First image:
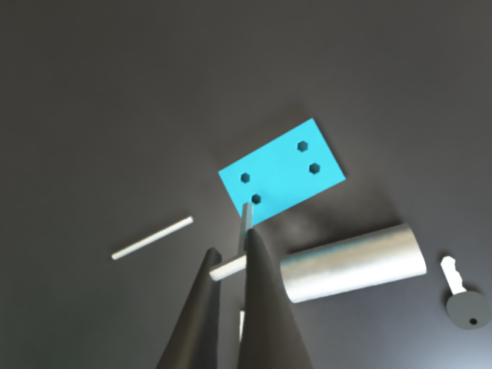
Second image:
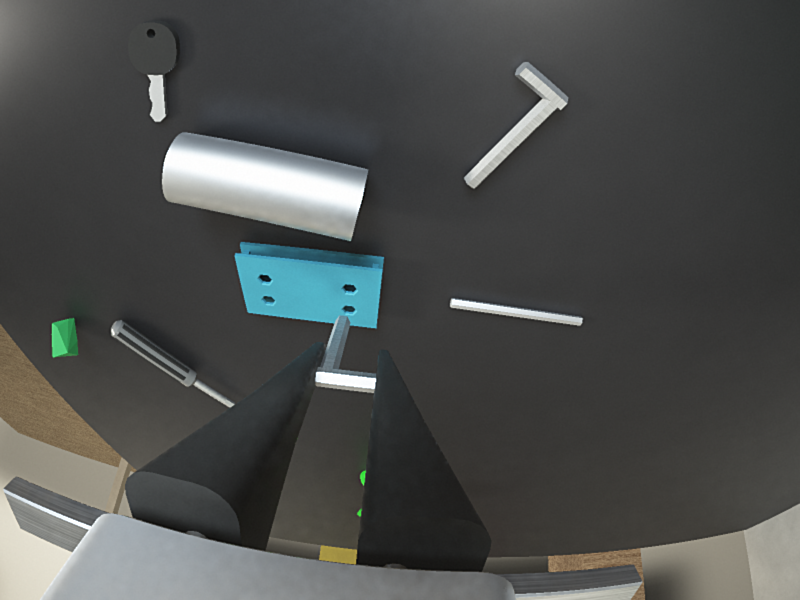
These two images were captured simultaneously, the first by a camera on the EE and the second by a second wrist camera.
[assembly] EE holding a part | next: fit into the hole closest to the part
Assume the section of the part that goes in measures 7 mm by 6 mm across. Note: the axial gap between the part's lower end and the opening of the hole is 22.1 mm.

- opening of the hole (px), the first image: (255, 199)
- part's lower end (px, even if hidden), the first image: (247, 206)
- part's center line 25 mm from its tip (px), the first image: (246, 229)
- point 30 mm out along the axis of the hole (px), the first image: (242, 203)
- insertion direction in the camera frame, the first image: [0.29, -0.04, 0.96]
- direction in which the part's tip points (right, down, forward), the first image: [0.05, -0.45, 0.89]
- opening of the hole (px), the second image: (349, 289)
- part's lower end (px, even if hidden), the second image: (343, 321)
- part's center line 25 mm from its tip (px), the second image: (335, 346)
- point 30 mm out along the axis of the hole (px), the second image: (340, 338)
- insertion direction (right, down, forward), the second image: [0.06, -0.75, 0.66]
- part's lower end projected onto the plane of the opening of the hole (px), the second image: (349, 286)
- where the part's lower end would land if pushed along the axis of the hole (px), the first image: (257, 202)

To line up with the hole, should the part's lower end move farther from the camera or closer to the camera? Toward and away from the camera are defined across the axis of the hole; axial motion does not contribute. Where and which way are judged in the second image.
farther

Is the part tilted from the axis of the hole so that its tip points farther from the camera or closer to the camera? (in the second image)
farther
